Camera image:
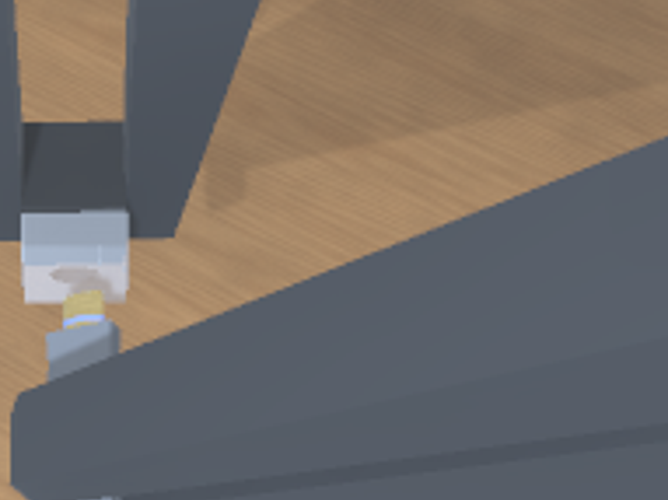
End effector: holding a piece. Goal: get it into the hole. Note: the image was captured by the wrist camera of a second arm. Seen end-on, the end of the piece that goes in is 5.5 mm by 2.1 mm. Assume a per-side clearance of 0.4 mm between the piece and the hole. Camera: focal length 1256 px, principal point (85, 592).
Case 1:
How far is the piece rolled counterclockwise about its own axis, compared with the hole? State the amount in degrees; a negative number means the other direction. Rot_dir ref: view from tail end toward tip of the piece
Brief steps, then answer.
Across its tip, its midline runs from (63, 300) to (102, 291)
Matched to the hole, that would run from (61, 296) to (104, 296)
So it's rolled about 24° counterclockwise
Answer: 24
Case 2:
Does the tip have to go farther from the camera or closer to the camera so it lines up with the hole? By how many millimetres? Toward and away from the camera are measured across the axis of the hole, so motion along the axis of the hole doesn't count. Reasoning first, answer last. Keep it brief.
Tip at (83, 296), hole at (75, 275)
Gap along the axis ≈ 4.9 mm
Pushed straight in, it lands at (82, 267)
Its miss has a component of 7.4 px closer to the camera
Scale that way ≈ 5.75 px/mm
Offset = 7.4 / 5.75 = 1.3 mm
Answer: farther, 1.3 mm
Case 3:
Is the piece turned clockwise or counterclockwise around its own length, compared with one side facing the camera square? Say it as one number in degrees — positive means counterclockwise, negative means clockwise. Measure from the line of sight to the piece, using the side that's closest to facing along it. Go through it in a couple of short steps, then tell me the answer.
Across its tip, its midline runs from (63, 300) to (102, 291)
Square to the camera, that would run from (61, 296) to (104, 296)
So it's rolled about 24° counterclockwise
Answer: 24
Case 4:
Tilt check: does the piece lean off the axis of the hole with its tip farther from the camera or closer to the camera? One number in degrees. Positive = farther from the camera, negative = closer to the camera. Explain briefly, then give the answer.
If it were straight, the piece would be seen about 46° from end-on
It's seen about 61° from end-on
Its tail end leans 61 - 46 = 15° farther from the camera, so its tip points closer to the camera
Answer: -15
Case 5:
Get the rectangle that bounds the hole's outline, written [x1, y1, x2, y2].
[50, 267, 99, 283]
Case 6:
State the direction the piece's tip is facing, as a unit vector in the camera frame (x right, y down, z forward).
[-0.01, -0.96, 0.27]
